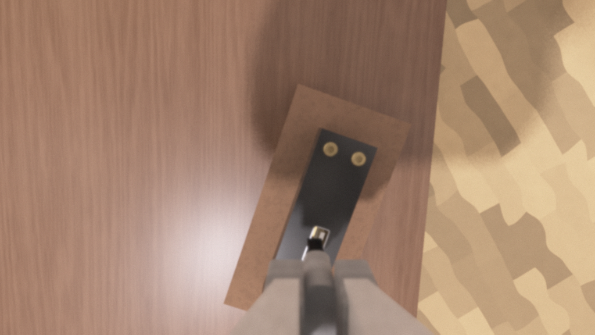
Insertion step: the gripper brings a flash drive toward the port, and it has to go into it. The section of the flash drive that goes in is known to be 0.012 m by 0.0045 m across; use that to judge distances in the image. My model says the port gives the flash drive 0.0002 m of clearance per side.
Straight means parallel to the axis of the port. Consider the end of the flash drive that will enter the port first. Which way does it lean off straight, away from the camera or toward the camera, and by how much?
Toward the camera, 2°

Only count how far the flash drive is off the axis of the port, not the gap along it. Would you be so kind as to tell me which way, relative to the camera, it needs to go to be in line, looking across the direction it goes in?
Away from the camera

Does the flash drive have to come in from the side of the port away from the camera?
No

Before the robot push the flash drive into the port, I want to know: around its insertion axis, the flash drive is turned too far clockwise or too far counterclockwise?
Too far counterclockwise

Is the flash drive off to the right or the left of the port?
It's off to the left.

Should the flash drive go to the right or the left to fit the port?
It should go to the right.

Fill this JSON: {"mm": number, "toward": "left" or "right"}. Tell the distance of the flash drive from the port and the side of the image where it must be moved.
{"mm": 1.1, "toward": "right"}
